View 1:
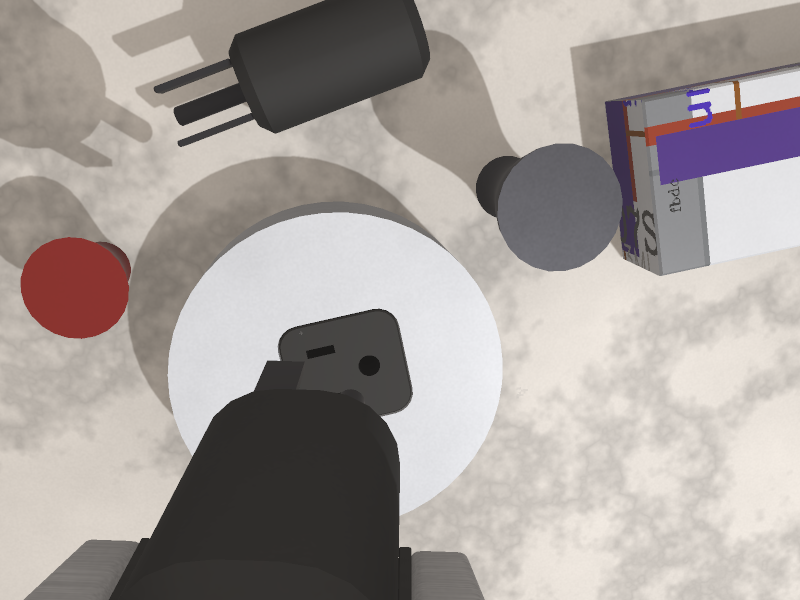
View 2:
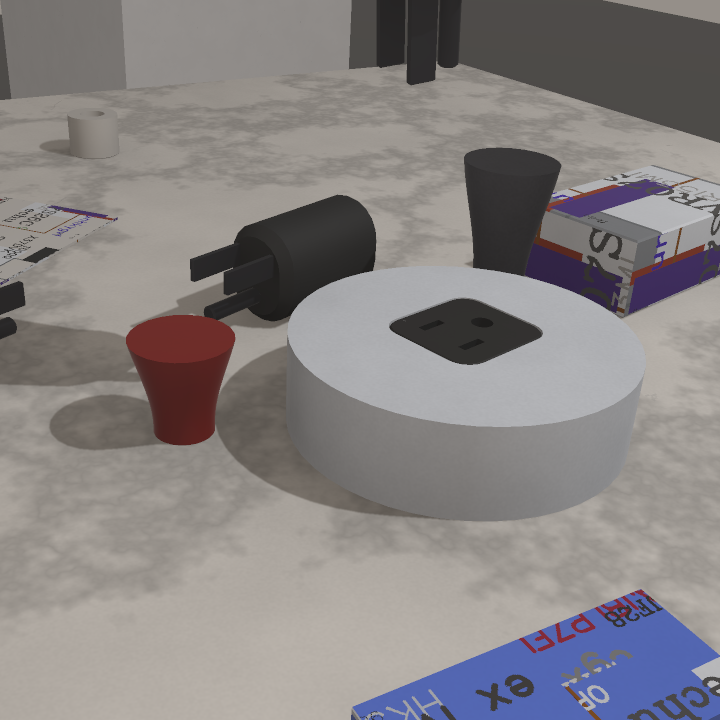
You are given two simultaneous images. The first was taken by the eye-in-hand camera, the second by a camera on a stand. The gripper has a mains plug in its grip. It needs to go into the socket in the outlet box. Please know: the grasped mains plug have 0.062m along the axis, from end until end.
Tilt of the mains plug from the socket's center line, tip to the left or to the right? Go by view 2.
right

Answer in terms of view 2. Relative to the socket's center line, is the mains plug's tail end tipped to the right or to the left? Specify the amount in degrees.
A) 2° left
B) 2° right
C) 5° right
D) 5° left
A

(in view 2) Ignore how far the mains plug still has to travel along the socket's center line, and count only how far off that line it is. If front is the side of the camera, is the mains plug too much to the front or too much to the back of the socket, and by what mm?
Too much to the back, 7.7 mm.

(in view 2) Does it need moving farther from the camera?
No.

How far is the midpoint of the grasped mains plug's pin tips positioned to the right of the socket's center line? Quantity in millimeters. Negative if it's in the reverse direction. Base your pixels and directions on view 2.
-14.7

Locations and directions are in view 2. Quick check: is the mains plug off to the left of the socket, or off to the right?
It's off to the left.

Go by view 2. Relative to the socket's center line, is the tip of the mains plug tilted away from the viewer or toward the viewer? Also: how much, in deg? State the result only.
away, 8°

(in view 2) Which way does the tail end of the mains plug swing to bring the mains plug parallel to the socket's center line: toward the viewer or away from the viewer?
away

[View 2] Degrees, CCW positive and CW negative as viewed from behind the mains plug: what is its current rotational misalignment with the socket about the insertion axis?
-13°

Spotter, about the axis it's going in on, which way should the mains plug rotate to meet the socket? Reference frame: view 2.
Counterclockwise

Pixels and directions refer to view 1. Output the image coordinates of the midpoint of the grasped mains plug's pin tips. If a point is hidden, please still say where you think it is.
(316, 399)

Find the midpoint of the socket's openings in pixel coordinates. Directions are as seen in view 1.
(346, 370)

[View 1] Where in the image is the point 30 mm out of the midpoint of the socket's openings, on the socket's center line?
(351, 416)

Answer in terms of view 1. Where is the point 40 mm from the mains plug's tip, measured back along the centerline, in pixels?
(280, 544)

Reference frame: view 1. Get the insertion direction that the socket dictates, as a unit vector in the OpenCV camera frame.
[-0.11, -0.24, 0.97]

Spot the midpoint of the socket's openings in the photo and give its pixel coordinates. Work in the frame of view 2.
(465, 328)

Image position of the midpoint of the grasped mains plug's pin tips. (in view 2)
(425, 69)

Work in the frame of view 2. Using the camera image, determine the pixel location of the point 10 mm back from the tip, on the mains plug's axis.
(426, 23)

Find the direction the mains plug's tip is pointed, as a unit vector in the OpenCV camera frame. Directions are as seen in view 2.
[0.01, 0.82, 0.58]

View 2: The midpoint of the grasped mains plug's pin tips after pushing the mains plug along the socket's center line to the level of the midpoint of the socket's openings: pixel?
(406, 310)

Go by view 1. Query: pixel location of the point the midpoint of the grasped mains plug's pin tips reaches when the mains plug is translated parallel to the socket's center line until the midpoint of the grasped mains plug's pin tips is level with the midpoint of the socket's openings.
(316, 313)
